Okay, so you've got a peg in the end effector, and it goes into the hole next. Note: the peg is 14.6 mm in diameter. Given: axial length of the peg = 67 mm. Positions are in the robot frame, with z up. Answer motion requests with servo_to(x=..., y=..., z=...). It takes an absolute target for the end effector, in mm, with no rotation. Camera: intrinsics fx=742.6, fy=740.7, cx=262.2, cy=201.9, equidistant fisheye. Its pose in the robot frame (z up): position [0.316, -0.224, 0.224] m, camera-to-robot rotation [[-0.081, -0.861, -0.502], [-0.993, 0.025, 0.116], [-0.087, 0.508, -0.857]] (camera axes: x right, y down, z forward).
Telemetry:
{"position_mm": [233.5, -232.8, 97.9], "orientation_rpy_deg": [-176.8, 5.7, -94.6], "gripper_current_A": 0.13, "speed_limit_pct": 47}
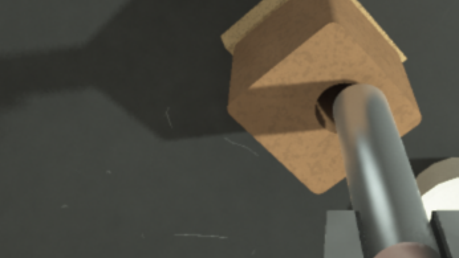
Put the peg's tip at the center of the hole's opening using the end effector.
servo_to(x=232.0, y=-228.4, z=94.2)

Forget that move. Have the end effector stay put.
servo_to(x=233.5, y=-232.8, z=97.9)
